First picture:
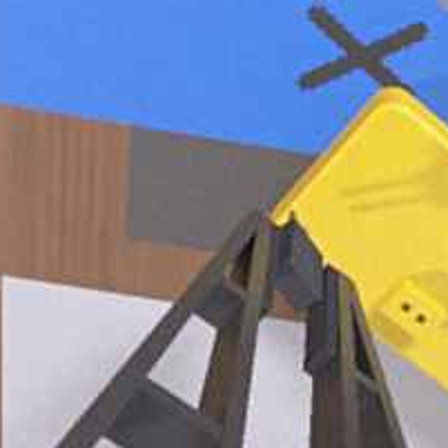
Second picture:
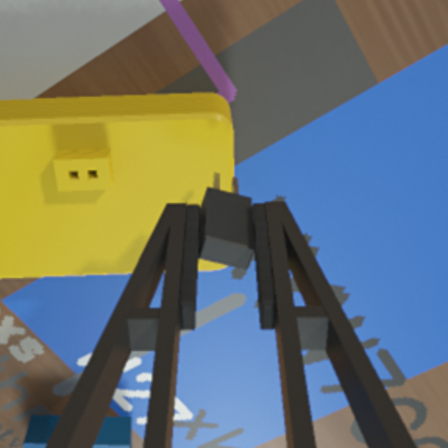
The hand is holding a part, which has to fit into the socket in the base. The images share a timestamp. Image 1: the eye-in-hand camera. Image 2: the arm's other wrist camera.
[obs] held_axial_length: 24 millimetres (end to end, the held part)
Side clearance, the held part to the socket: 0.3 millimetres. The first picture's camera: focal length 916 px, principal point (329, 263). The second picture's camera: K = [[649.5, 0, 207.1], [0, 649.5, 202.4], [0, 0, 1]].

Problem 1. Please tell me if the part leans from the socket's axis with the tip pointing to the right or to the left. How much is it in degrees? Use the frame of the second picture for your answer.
Right, 2°

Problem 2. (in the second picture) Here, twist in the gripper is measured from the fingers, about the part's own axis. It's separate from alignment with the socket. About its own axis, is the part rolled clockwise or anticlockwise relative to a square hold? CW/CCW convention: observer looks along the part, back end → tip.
Clockwise

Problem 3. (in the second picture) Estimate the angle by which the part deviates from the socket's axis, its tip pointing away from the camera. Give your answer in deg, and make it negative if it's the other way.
-2

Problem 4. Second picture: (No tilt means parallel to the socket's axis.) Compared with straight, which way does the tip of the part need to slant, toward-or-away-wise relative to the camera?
Away from the camera

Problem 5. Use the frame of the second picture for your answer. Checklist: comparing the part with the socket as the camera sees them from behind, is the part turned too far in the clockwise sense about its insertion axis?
Yes

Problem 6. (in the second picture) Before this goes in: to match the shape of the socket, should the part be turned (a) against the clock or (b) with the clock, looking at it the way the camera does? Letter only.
a
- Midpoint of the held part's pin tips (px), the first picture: (299, 221)
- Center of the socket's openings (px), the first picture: (413, 314)
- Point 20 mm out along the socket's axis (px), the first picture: (417, 375)
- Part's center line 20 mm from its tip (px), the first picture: (294, 274)
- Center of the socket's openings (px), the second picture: (82, 175)
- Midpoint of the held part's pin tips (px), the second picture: (225, 177)
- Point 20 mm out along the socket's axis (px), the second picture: (64, 233)
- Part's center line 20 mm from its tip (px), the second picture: (226, 238)
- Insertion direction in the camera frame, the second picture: [-0.03, -0.50, 0.87]
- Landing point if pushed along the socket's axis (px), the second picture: (225, 175)
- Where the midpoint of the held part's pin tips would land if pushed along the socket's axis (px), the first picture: (299, 219)

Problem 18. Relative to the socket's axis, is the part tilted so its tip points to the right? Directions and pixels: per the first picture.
No

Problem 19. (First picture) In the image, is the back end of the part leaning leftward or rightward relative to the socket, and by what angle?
Rightward, 3°
